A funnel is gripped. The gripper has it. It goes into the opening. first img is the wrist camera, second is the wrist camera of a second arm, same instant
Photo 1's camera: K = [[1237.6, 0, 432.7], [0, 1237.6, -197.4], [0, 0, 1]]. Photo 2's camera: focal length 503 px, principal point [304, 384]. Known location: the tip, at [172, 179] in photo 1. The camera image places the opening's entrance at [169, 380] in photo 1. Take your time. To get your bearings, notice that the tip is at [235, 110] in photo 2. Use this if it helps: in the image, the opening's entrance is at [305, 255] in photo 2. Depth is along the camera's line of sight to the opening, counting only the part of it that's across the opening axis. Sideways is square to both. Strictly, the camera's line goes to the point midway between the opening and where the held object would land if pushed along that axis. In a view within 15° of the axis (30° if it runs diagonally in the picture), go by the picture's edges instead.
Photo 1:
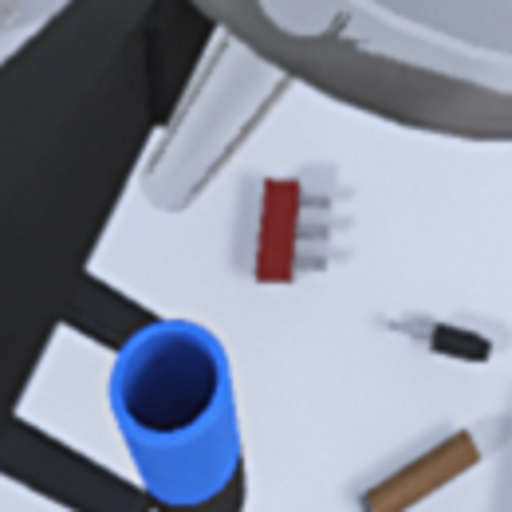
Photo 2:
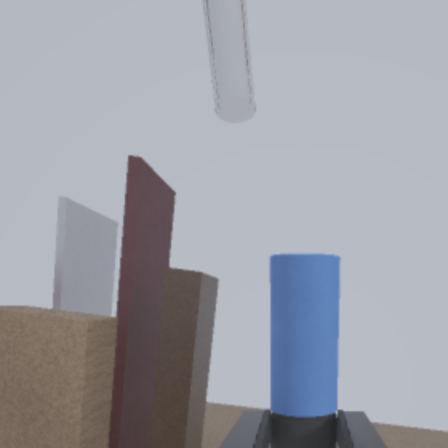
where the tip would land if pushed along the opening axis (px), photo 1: [188, 262]
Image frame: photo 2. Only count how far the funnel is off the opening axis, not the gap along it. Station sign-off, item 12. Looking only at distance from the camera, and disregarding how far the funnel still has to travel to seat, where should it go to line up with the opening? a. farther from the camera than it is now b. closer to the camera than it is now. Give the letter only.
a
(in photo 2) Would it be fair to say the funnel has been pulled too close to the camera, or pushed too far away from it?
pulled
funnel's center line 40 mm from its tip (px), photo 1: [270, 39]
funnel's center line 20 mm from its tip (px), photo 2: [226, 23]
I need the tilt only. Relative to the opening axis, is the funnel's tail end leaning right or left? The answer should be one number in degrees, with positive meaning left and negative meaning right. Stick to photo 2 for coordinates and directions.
6
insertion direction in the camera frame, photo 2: [-0.01, 0.98, 0.18]
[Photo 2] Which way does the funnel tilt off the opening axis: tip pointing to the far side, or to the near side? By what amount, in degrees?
near side, 18°
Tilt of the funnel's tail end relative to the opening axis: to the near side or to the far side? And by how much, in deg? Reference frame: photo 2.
far side, 18°
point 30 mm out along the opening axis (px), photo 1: [148, 305]
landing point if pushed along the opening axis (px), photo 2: [237, 253]
